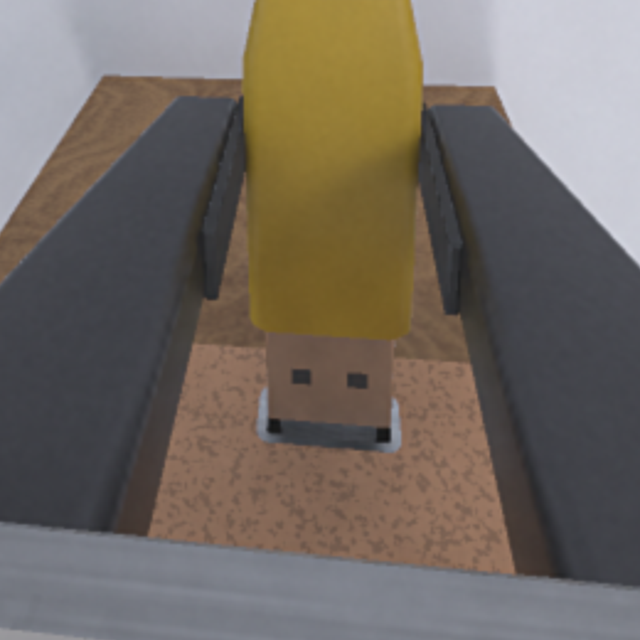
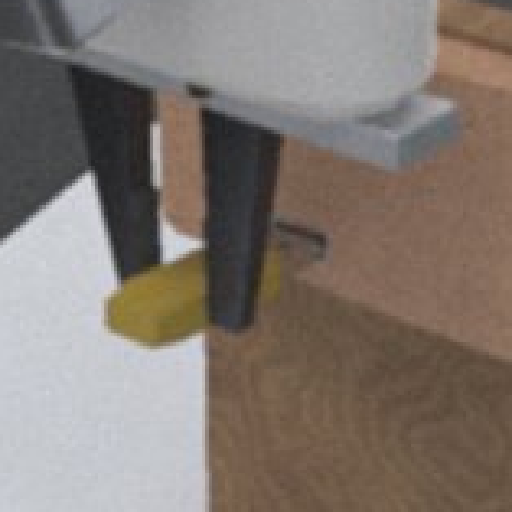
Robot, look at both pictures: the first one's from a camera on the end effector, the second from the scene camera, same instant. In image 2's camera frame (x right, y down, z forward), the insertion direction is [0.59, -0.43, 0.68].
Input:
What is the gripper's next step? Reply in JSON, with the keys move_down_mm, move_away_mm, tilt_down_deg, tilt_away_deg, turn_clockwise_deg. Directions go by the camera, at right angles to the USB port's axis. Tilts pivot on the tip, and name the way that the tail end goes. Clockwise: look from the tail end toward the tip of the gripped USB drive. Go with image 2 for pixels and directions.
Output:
{"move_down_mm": 0.0, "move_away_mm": 0.0, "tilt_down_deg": 0, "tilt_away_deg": 0, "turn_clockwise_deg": 0}
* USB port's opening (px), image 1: (328, 417)
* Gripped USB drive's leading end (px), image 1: (329, 405)
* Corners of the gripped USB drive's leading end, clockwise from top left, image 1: (271, 381), (388, 390), (391, 429), (267, 420)
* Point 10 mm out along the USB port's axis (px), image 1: (329, 337)
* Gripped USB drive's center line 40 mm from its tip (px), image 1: (331, 35)
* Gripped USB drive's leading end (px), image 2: (293, 243)
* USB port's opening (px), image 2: (298, 240)
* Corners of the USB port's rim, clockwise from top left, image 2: (274, 219), (324, 238), (323, 261), (273, 242)
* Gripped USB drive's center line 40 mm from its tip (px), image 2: (147, 315)
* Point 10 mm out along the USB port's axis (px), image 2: (264, 257)
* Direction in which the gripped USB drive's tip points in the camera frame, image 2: [0.59, -0.44, 0.68]
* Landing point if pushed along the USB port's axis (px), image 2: (298, 240)
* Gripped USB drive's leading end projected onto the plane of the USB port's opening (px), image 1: (328, 417)
